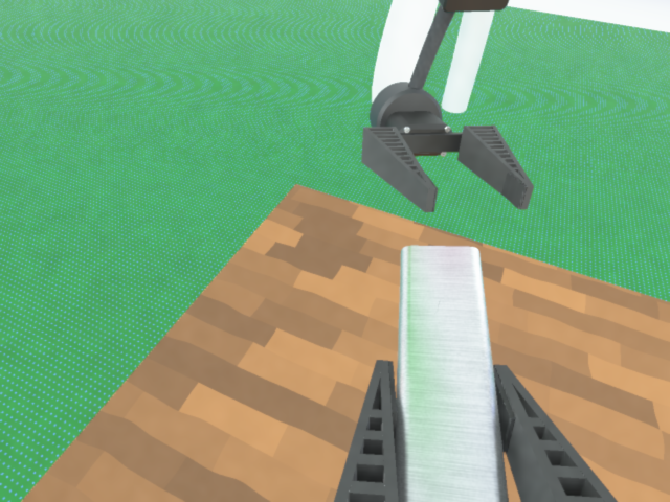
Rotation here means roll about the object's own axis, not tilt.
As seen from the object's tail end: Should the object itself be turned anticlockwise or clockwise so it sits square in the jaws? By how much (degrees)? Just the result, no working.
clockwise, 4°
